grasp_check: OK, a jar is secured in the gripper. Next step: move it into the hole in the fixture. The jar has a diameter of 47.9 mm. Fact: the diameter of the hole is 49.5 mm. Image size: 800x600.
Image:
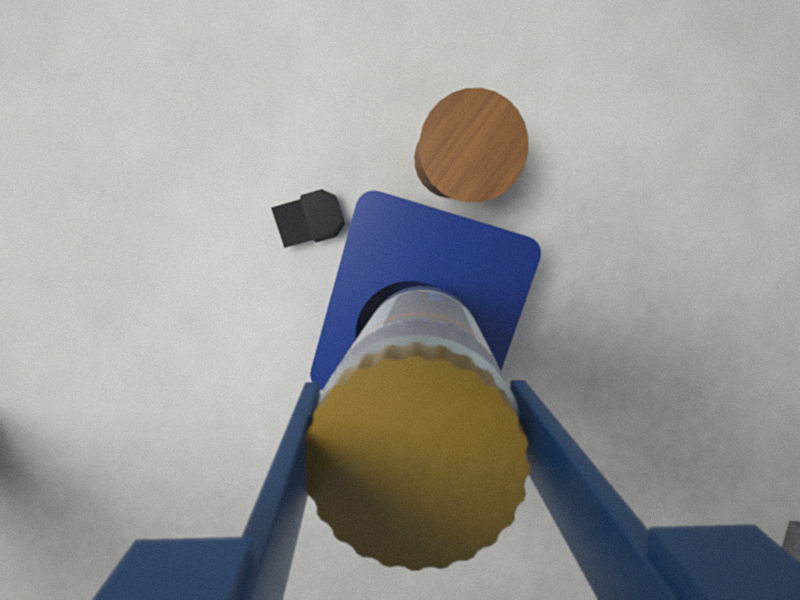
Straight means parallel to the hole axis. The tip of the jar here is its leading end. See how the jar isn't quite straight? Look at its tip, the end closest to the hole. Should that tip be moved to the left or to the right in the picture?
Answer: Left
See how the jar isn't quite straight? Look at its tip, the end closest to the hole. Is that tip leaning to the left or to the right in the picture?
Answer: Right
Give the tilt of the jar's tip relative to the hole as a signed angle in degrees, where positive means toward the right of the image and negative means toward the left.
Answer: +4.8°
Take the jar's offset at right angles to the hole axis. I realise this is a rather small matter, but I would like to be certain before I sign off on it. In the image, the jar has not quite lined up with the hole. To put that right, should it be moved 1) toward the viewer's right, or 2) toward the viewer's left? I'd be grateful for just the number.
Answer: 2
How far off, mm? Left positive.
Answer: -4.9 mm
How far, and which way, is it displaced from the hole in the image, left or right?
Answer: 4.9 mm right
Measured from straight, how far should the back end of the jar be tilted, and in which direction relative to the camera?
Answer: 4.9°, away from the camera
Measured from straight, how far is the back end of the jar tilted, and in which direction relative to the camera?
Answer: 4.9°, toward the camera
